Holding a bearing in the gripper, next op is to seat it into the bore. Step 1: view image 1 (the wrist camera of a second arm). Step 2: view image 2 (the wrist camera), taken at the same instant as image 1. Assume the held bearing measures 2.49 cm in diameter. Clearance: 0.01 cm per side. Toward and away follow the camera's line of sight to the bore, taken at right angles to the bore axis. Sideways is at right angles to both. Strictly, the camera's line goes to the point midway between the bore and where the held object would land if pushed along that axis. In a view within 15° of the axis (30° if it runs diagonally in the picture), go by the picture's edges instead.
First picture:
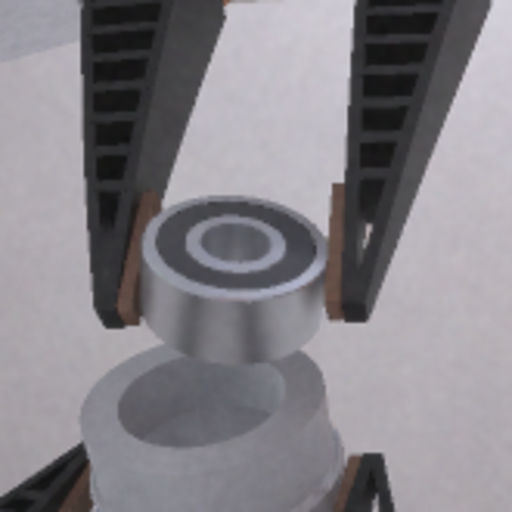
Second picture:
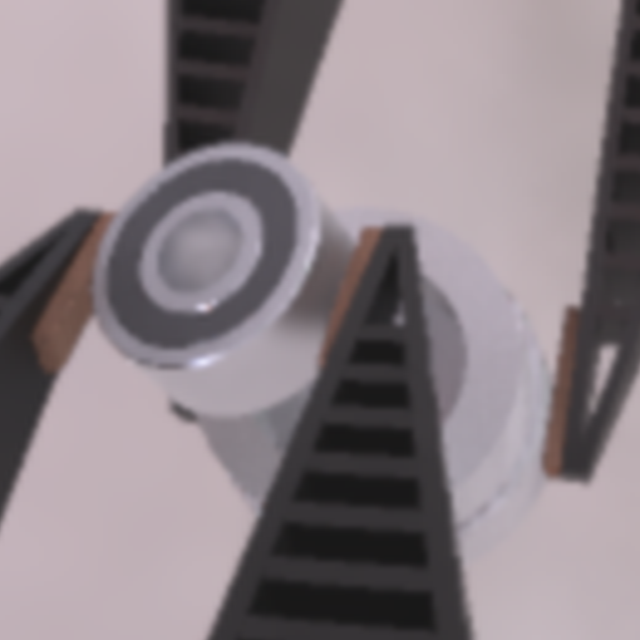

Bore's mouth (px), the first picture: (200, 396)
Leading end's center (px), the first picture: (232, 305)
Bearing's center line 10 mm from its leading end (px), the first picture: (236, 242)
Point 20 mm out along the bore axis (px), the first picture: (176, 271)
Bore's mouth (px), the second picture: (351, 360)
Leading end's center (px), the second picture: (248, 303)
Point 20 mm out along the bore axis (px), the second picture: (304, 290)
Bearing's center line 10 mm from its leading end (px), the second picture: (199, 250)
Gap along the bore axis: 14.8 mm
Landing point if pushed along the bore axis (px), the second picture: (288, 354)
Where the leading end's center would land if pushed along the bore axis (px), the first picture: (247, 396)
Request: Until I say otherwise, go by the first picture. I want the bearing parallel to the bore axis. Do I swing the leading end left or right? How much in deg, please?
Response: 10 degrees right
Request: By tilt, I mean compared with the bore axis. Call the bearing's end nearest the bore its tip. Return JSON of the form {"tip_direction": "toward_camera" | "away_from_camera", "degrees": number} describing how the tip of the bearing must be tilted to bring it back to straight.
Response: {"tip_direction": "toward_camera", "degrees": 11}
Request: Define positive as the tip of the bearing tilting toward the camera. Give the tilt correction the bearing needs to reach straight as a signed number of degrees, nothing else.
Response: 11
